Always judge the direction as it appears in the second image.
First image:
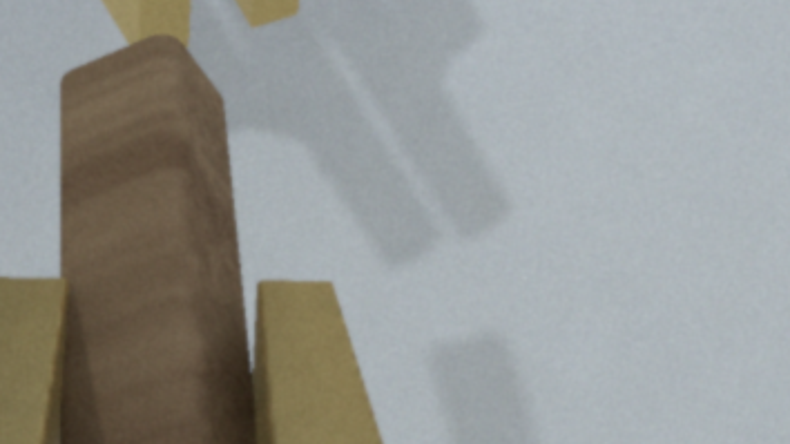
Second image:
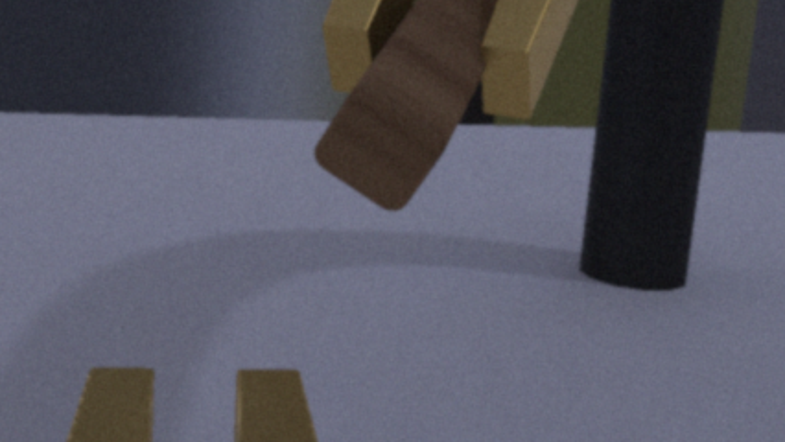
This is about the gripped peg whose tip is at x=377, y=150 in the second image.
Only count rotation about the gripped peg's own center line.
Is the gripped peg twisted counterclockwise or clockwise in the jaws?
clockwise
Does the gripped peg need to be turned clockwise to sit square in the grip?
no
